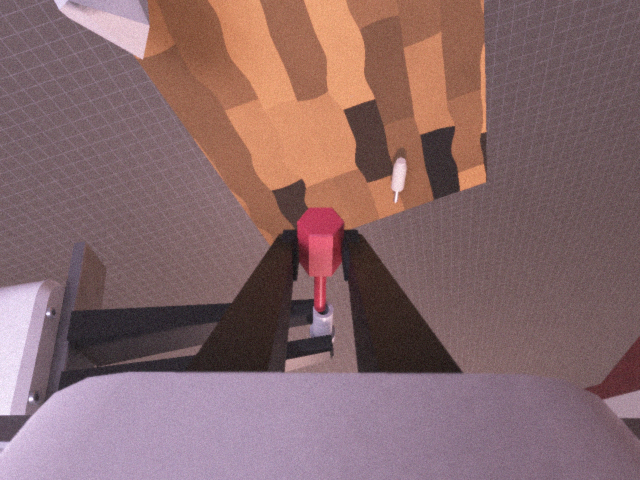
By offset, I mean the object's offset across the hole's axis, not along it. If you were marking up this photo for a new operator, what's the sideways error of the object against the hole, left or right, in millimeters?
Left, 1.3 mm
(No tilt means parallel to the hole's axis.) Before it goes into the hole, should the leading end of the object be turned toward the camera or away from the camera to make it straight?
away
